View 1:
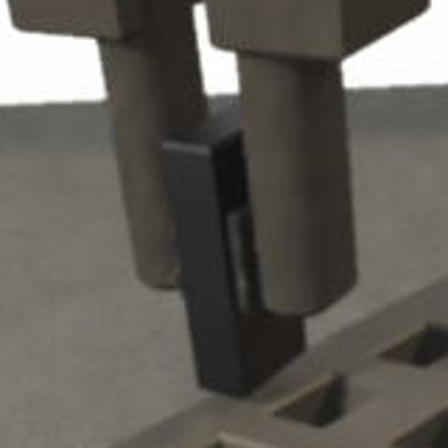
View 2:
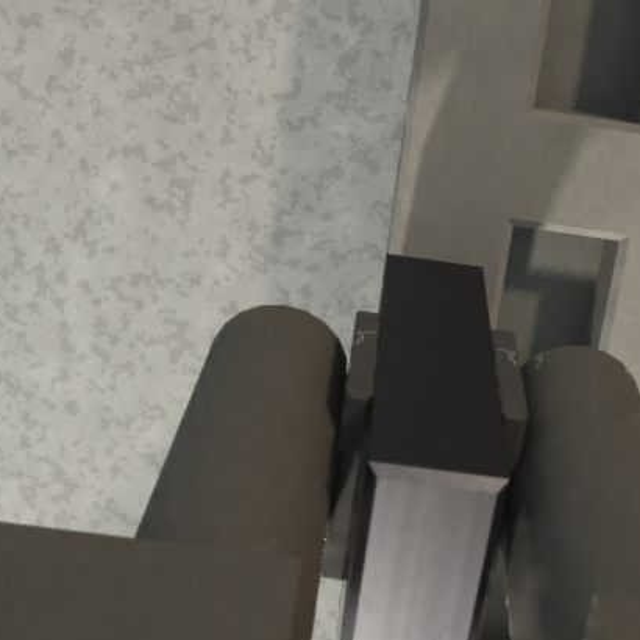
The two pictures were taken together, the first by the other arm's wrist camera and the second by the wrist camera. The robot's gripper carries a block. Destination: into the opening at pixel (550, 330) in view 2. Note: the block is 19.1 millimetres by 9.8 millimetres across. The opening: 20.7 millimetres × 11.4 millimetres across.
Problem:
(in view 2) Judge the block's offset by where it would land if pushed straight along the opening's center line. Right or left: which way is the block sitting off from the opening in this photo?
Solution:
left
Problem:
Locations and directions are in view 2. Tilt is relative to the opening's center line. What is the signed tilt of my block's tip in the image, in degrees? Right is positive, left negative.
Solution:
4°
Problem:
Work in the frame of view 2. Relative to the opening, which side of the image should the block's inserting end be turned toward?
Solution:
Left
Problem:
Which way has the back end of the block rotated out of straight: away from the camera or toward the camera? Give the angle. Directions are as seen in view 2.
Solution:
Away from the camera, 8°
